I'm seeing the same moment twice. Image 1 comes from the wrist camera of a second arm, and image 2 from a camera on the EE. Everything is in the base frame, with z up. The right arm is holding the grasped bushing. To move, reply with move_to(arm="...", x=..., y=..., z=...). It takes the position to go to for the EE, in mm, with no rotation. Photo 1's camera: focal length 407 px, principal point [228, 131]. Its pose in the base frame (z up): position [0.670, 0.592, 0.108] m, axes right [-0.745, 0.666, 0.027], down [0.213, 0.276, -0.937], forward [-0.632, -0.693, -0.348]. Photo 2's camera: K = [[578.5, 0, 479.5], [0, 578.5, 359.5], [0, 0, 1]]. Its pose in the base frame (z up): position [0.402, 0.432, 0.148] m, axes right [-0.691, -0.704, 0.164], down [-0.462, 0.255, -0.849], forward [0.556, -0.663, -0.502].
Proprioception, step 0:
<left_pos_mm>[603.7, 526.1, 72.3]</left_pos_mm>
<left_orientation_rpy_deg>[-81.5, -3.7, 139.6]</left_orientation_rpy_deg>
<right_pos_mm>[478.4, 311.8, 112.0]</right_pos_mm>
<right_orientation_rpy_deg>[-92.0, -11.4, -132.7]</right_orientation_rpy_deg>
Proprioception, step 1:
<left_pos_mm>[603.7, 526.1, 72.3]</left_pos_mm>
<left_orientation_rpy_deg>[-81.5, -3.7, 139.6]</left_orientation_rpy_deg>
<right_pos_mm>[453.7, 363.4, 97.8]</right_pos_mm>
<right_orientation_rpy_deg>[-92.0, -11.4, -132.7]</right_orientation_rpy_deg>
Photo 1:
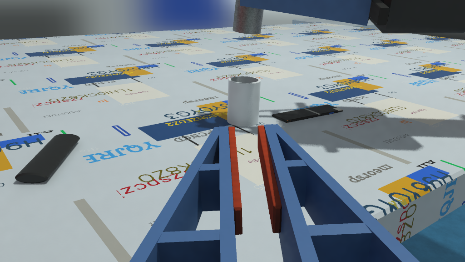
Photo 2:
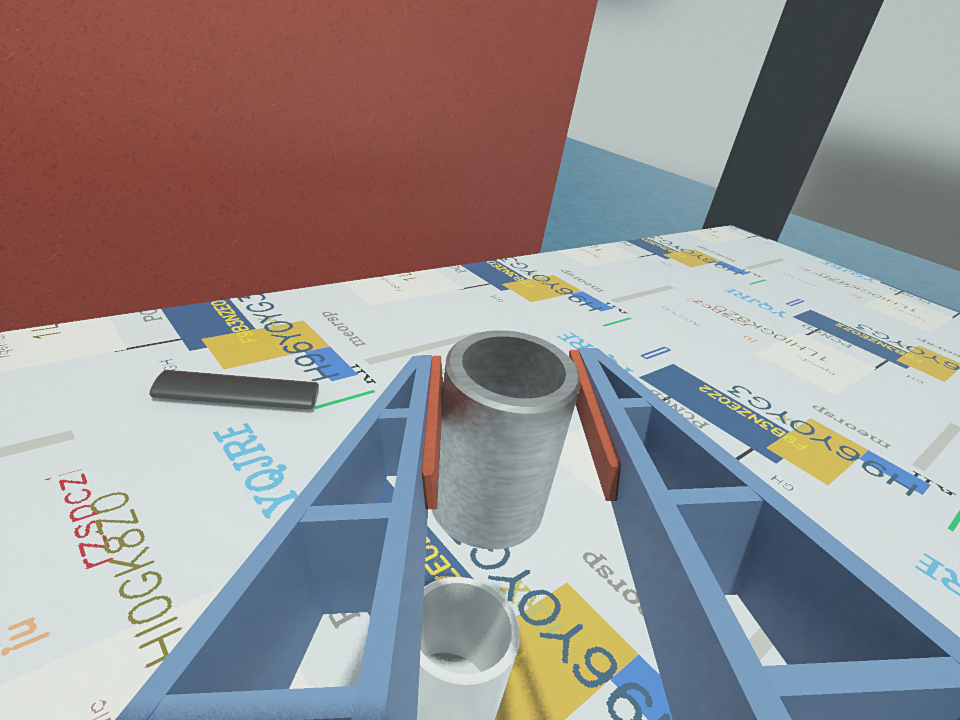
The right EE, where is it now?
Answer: [453.7, 363.4, 97.8]
